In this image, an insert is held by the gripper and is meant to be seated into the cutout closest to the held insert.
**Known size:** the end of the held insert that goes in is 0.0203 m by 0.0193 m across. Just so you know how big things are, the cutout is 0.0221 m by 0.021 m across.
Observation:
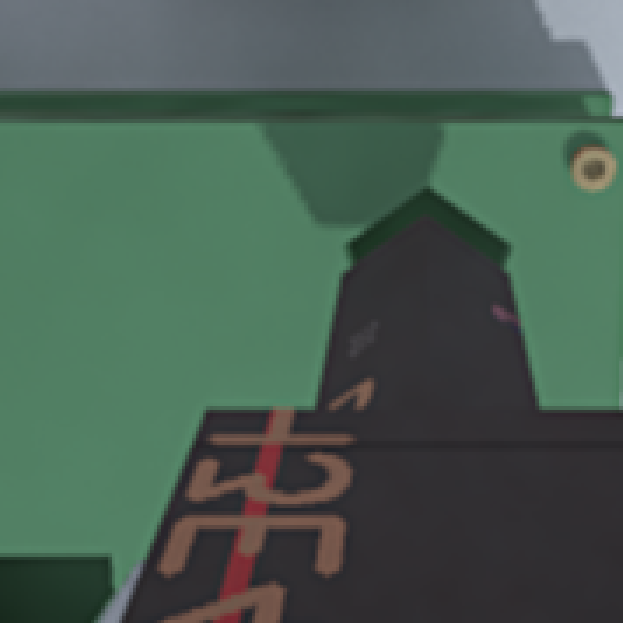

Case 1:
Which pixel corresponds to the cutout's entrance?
(427, 272)
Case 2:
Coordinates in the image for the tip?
(425, 295)
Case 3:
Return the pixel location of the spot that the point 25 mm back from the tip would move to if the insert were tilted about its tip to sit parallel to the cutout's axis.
(426, 373)
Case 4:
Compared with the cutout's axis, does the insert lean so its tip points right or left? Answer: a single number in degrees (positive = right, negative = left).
0
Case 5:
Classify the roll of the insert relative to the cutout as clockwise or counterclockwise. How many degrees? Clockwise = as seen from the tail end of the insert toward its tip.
0°
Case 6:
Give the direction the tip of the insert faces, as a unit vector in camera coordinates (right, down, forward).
[0.00, -0.29, 0.96]
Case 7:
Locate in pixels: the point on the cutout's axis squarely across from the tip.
(428, 297)
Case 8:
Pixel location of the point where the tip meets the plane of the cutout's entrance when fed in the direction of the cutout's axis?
(425, 270)
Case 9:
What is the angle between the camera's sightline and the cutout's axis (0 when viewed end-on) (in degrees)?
18
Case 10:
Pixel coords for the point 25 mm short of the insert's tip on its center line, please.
(426, 372)
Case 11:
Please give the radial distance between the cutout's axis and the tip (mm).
0.4
